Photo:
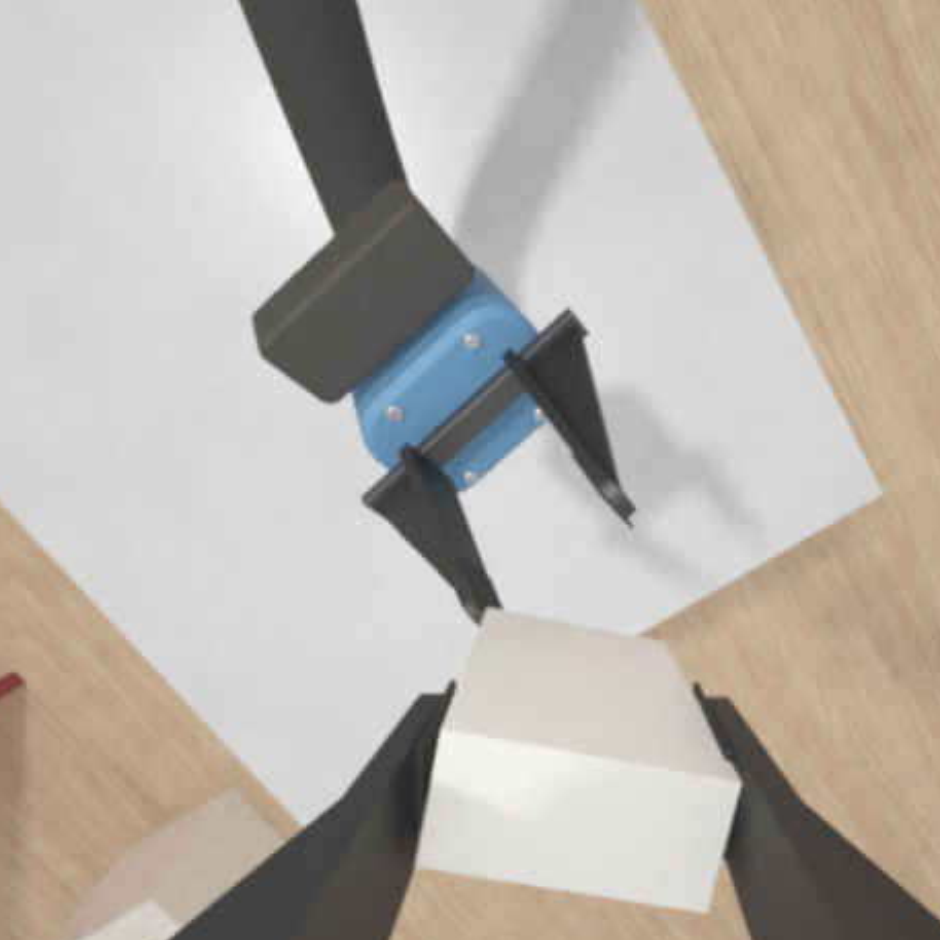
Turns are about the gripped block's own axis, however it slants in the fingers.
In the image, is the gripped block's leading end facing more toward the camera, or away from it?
away

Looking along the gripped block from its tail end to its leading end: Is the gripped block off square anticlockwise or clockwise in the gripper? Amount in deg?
clockwise, 11°
